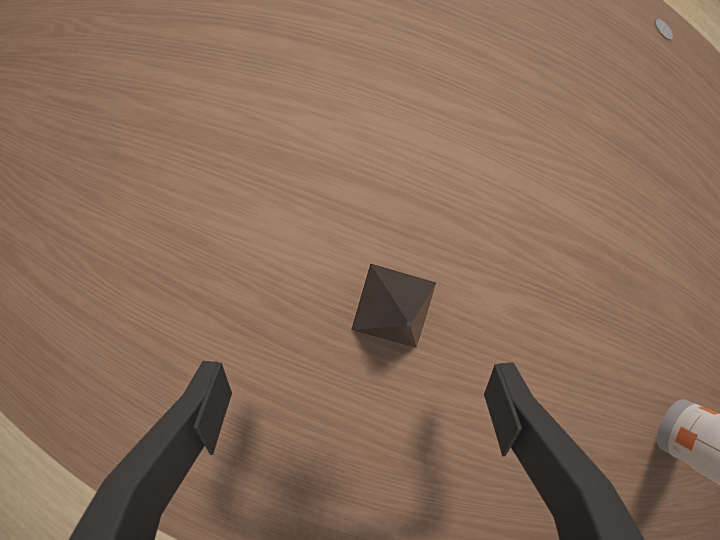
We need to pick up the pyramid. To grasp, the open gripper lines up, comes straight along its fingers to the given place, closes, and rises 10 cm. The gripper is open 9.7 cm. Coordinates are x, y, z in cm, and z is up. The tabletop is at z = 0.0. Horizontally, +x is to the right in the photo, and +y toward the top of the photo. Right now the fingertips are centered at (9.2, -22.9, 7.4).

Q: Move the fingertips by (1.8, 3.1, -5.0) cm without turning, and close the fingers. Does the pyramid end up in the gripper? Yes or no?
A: Yes
